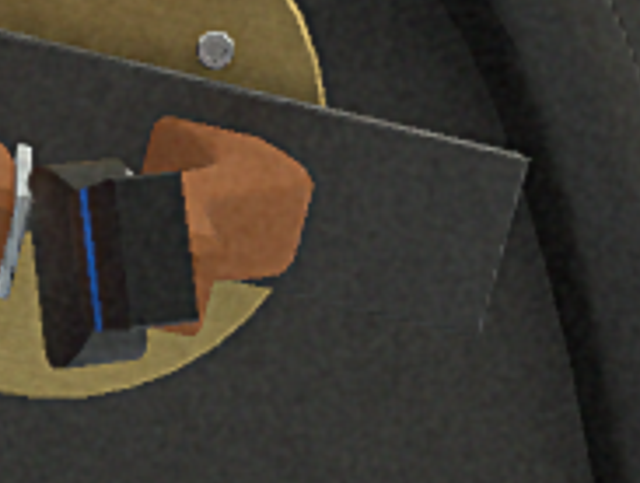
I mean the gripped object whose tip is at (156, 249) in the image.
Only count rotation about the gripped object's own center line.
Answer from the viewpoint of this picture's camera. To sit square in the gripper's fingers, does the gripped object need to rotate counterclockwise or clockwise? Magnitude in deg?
clockwise, 20°
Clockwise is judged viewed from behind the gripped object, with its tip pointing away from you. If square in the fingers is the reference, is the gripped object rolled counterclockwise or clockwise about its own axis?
clockwise
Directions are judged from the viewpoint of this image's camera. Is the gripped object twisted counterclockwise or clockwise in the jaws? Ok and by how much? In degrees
counterclockwise, 20°
